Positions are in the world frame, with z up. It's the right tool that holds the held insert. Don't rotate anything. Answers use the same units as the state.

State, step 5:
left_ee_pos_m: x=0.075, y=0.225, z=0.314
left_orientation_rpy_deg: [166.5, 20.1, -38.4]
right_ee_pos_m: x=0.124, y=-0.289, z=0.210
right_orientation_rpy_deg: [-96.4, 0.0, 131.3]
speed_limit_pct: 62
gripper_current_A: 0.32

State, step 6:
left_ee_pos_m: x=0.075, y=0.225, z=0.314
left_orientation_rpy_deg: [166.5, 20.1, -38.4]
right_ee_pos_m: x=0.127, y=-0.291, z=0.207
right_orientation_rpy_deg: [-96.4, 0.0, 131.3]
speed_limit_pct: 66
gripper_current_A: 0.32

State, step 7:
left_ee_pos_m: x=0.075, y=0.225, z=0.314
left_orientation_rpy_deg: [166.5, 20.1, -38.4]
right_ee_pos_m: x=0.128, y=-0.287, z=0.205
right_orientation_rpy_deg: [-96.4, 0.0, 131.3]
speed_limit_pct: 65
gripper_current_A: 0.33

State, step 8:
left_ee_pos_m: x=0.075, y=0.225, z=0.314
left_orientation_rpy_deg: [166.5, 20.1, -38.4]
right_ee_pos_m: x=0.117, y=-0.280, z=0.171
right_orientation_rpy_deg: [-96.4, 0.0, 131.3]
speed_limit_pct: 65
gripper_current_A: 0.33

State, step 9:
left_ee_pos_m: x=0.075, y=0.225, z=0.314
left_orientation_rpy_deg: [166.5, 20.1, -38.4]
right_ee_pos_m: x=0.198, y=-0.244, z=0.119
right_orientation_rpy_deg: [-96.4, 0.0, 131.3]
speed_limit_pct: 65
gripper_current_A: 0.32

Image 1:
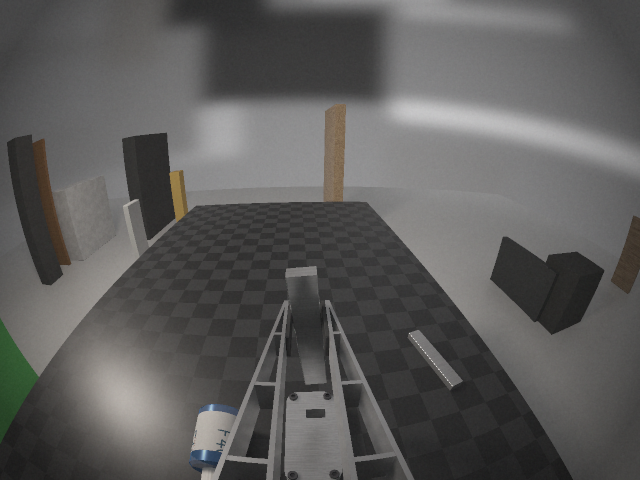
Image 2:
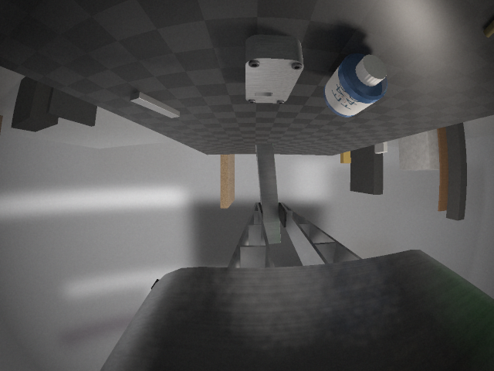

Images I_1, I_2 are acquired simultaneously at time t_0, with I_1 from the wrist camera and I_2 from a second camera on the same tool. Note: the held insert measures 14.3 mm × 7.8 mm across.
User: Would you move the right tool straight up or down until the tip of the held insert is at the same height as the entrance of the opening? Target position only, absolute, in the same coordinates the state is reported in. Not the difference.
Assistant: x=0.198, y=-0.244, z=0.074

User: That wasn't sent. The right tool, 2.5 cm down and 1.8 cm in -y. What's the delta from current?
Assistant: x=0.000, y=-0.018, z=-0.025
